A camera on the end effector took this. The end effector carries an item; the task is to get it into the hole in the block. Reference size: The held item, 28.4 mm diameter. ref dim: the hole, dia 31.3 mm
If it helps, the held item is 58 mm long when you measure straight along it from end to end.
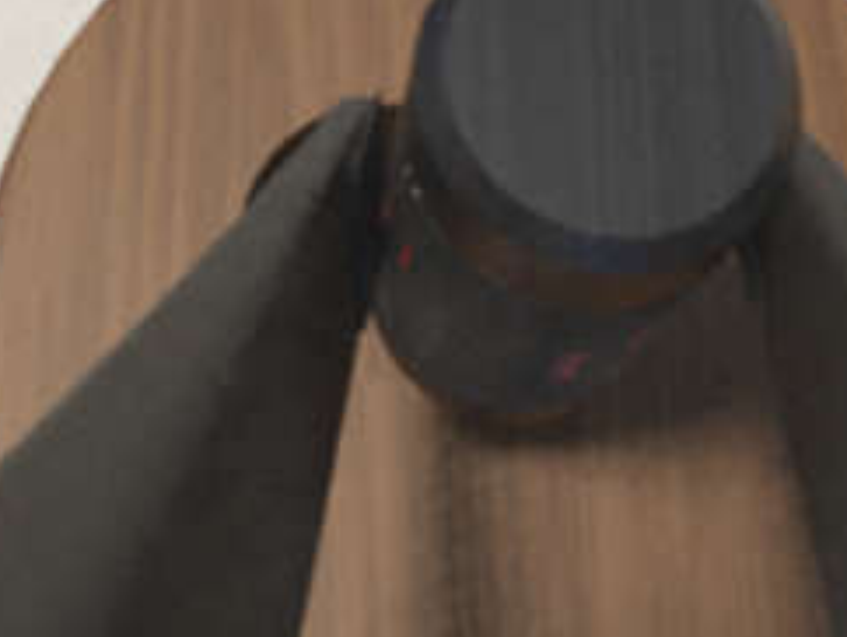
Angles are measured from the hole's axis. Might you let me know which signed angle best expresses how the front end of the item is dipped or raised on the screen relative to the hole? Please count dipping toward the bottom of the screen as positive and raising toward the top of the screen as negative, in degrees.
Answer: +1.7°
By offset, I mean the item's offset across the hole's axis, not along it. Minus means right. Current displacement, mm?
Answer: -12.7 mm
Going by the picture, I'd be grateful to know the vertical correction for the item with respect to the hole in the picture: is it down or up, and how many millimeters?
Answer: Up, 8.3 mm
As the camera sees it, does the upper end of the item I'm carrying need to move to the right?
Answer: No
